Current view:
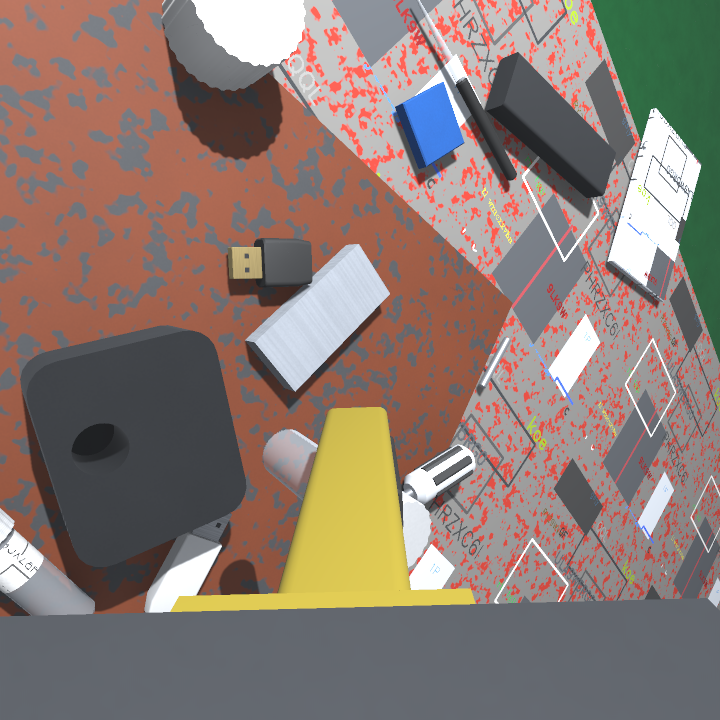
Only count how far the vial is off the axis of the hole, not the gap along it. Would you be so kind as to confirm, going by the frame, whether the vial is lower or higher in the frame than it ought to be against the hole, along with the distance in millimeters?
Higher, 1.5 mm
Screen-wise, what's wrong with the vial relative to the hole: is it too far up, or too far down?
It's too far up on the screen.
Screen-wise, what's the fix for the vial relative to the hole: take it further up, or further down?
Take it further down on the screen.
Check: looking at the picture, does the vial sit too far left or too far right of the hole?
Too far right
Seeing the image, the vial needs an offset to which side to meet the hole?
The left
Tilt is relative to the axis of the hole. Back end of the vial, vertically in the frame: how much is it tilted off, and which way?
7°, down
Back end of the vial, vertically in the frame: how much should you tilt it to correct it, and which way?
7°, up
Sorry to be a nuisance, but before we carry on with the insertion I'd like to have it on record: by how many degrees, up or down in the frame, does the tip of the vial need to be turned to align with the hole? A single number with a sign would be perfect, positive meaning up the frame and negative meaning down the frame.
-7°
